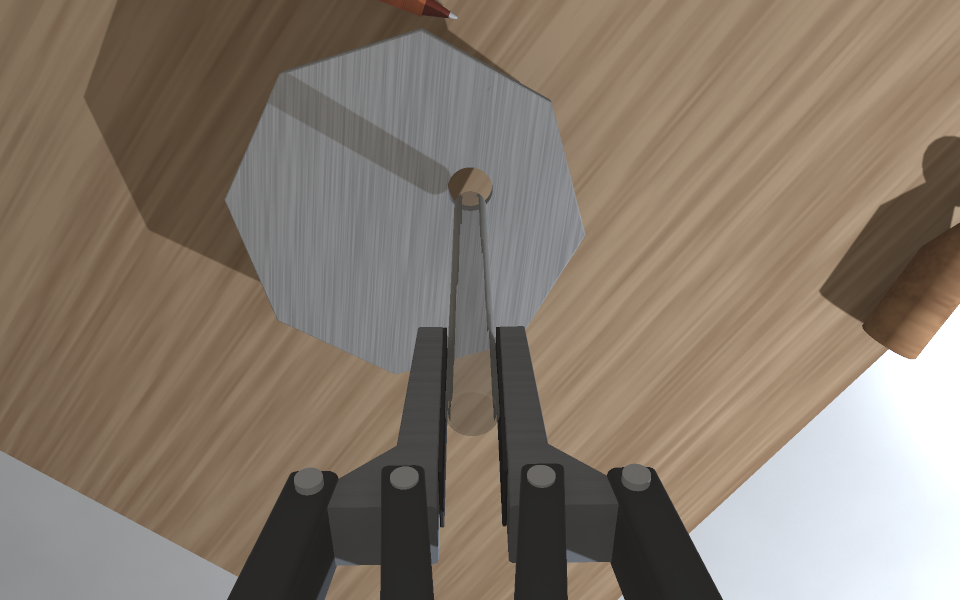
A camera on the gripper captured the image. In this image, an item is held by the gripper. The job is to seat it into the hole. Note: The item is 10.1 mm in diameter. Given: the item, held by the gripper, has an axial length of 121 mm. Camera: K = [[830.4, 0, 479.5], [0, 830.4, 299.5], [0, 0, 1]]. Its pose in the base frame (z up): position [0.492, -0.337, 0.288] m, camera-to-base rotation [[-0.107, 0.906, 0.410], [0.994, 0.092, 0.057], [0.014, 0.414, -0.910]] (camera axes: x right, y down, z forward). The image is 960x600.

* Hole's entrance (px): [470, 189]
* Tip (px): [470, 206]
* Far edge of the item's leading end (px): [470, 221]
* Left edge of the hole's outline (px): [447, 189]
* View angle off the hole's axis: 17 deg
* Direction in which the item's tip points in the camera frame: [-0.01, -0.41, 0.91]
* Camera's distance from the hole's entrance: 27.0 cm
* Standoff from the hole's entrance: 7 mm
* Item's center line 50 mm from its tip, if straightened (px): [470, 266]
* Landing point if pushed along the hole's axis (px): [470, 199]
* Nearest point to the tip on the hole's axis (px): [470, 196]
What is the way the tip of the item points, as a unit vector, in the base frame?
[0.00, 0.00, -1.00]
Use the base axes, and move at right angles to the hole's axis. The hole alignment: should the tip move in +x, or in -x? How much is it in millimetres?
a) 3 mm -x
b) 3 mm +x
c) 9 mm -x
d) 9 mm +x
a
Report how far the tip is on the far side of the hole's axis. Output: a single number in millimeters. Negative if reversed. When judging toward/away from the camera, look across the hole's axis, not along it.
3
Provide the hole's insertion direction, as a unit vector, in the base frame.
[0.00, 0.00, -1.00]
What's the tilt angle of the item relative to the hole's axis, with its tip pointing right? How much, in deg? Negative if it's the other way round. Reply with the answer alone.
0
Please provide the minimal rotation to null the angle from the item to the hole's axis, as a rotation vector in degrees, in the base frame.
[0, 0, 0]
